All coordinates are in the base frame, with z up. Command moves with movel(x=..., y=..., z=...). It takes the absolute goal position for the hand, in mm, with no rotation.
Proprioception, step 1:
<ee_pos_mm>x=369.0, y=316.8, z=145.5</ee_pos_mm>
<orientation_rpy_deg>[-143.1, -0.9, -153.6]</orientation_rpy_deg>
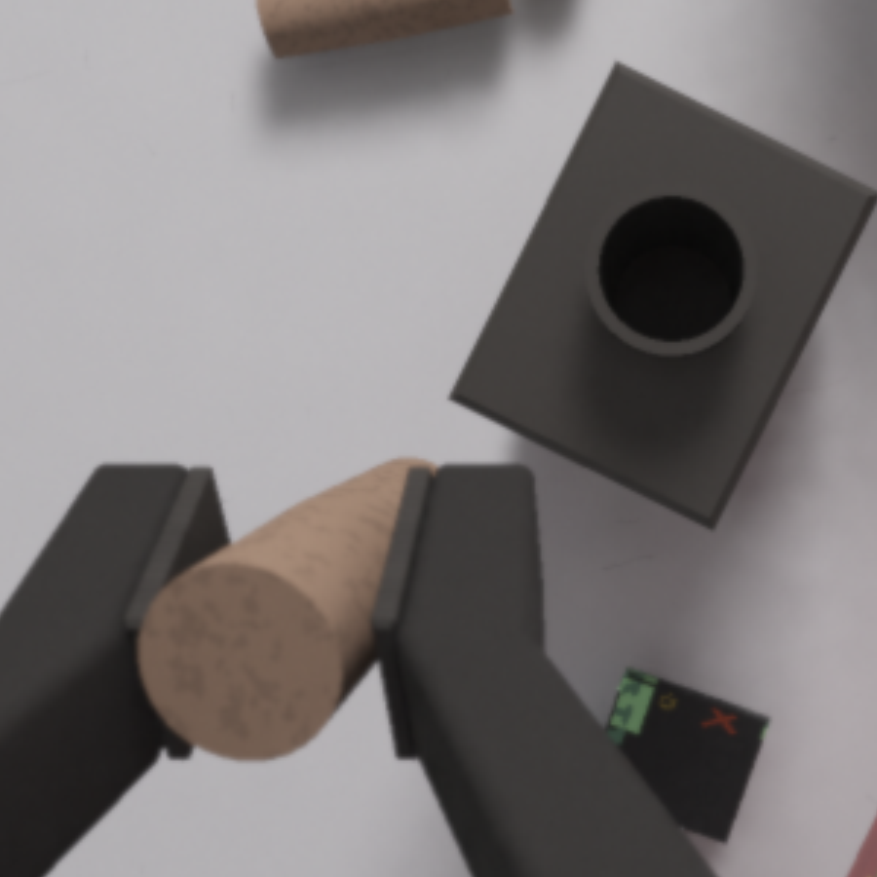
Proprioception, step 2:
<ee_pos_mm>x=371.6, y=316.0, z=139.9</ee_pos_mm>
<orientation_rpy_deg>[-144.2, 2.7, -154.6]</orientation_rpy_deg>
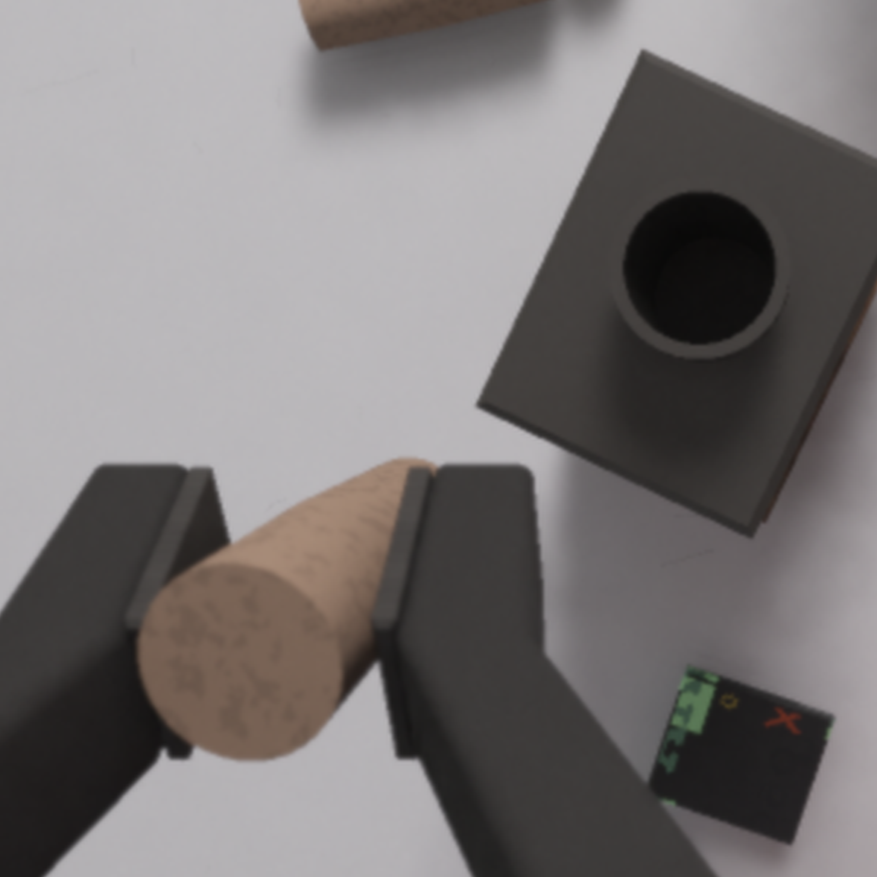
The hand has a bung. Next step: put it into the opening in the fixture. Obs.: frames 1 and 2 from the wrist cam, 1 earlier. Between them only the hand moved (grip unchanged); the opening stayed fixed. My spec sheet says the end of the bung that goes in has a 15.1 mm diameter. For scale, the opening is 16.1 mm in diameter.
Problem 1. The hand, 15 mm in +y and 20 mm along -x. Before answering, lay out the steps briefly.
Now at x=371.6, y=316.0, z=139.9
Move by x=-20.0, y=15.0, z=0.0
x: 371.6 - 20.0 = 351.6
y: 316.0 + 15.0 = 331.0
z: 139.9 + 0.0 = 139.9
=> movel(x=351.6, y=331.0, z=139.9)
